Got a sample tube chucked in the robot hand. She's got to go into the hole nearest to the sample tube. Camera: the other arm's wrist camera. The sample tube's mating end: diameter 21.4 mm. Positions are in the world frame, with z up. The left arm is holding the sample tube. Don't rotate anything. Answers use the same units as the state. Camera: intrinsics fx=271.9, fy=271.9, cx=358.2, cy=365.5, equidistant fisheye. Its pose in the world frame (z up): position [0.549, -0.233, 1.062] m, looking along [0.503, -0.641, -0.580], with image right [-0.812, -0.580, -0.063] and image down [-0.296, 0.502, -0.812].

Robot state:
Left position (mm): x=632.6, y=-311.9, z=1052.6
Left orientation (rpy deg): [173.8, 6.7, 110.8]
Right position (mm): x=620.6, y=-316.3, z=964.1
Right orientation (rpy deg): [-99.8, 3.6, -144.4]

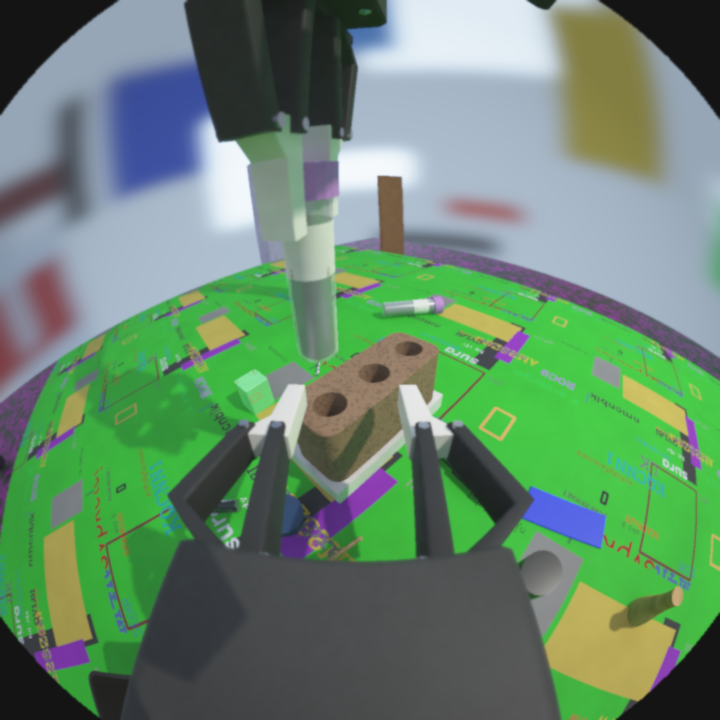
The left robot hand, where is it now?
x=632.6, y=-311.9, z=1052.6
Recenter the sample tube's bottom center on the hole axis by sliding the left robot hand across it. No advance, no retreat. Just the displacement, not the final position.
x=-1.5, y=-0.3, z=0.0
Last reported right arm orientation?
[-99.8, 3.6, -144.4]
